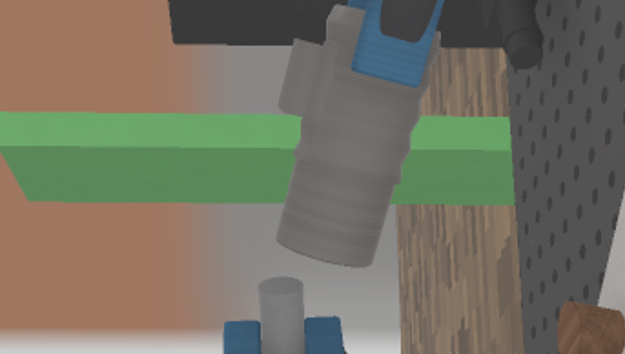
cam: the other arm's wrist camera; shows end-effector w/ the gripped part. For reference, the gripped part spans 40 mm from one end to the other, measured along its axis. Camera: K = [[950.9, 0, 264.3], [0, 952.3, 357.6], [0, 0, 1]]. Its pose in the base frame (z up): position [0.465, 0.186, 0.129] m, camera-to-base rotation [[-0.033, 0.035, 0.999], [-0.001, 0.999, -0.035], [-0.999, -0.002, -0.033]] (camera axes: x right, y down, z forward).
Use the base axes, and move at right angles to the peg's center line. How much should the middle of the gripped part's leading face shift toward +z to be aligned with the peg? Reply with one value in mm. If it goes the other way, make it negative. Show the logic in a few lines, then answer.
Move to the right ≈ -7.6 mm, along [-0.08, -0.03, -1.00]
Move further from the camera ≈ -7.6 mm, along [0.86, -0.50, -0.05]
z: -7.6 × -1.0 + -7.6 × -0.05 = 8.0 mm
Final answer: 8.0
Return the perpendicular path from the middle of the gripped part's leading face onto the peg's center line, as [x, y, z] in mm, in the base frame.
[-6.0, 4.1, 8.0]
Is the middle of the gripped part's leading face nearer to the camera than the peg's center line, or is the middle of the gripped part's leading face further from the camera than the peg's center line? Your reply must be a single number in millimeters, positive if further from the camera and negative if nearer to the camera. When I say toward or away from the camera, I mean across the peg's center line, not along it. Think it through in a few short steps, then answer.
Leading end at (323, 251), peg at (280, 285)
Gap along the axis ≈ 3.0 mm
Pushed straight on, it lands at (323, 266)
Its miss has a component of 17.4 px further from the camera
Scale that way ≈ 2.28 px/mm
Offset = 17.4 / 2.28 = 7.6 mm
Final answer: 7.6
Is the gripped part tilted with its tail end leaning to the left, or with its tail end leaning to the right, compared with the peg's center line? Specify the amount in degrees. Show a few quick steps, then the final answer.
Leading end at (323, 251)
20 mm back along its center line: (354, 138)
If it were straight, that would be at (321, 138)
The difference has a component of 34.1 px to the right
At about 5.96 px/mm, that's 34.1 / 5.96 = 5.7 mm
Its tail end leans asin(5.7 / 20) = 17° that way, so its leading end points to the left
Final answer: 17° right
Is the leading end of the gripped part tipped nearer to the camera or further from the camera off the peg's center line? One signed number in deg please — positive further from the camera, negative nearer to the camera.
-10
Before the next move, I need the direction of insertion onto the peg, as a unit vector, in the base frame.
[0.50, 0.86, -0.07]
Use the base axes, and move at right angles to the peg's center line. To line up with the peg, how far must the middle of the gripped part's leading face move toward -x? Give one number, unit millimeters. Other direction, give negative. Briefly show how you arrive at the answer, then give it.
Move to the right ≈ -7.6 mm, along [-0.08, -0.03, -1.00]
Move further from the camera ≈ -7.6 mm, along [0.86, -0.50, -0.05]
x: -7.6 × -0.08 + -7.6 × 0.86 = -5.9 mm
Final answer: 5.9
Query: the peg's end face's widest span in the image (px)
45
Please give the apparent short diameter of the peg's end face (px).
18
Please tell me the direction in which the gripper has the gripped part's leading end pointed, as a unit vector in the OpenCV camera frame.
[-0.24, 0.92, 0.32]
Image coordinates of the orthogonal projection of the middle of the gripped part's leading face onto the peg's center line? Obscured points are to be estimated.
(279, 269)
